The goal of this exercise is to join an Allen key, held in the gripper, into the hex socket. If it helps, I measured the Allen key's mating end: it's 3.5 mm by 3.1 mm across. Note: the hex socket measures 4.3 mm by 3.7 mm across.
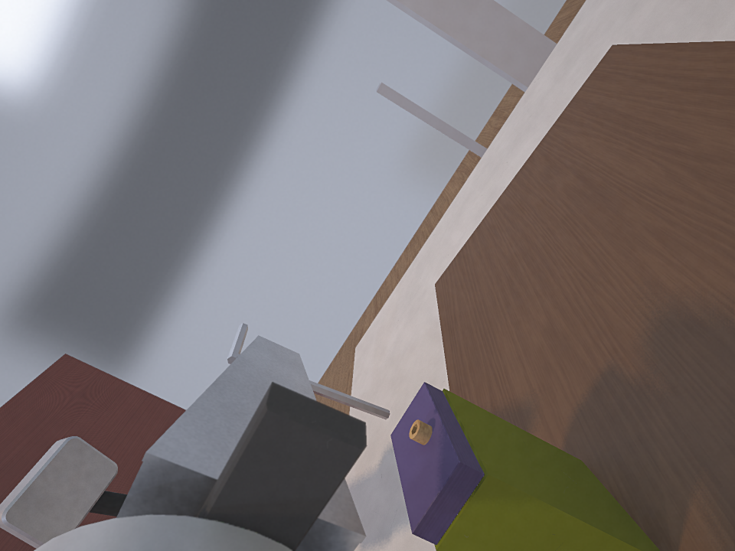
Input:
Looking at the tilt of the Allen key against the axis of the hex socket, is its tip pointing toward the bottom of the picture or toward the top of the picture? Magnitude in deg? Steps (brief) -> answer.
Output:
Tip at (388, 415)
50 mm back along its center line: (257, 366)
If it were straight, that would be at (263, 352)
The difference has a component of 15.1 px toward the bottom of the picture
At about 3.05 px/mm, that's 15.1 / 3.05 = 5.0 mm
Its tail end leans asin(5.0 / 50) = 6° that way, so its tip points toward the top of the picture
Answer: 6° up
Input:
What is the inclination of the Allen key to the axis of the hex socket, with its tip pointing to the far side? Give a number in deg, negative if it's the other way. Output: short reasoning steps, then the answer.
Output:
If it were straight, the Allen key would be seen about 71° from end-on
It's seen about 67° from end-on
Its tail end leans 71 - 67 = 4° to the near side, so its tip points to the far side
Answer: 4
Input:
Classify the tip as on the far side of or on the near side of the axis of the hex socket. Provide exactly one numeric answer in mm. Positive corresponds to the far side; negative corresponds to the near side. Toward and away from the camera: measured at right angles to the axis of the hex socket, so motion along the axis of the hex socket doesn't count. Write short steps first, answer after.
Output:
Tip at (388, 415), hex socket at (414, 429)
Gap along the axis ≈ 11.2 mm
Pushed straight in, it lands at (414, 428)
Its miss has a component of 0.5 px to the far side
Scale that way ≈ 1.1 px/mm
Offset = 0.5 / 1.1 = 0.5 mm
Answer: 0.5
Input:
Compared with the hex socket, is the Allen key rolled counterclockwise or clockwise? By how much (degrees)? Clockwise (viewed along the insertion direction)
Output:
Hard to tell from this view: somewhere between 48° clockwise and 2° clockwise. I'd look again from closer, or from another side.
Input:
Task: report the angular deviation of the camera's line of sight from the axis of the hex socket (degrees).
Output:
67
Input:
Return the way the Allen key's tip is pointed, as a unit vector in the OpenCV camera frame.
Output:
[0.89, 0.40, 0.23]
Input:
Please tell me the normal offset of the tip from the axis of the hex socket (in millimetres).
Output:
0.5
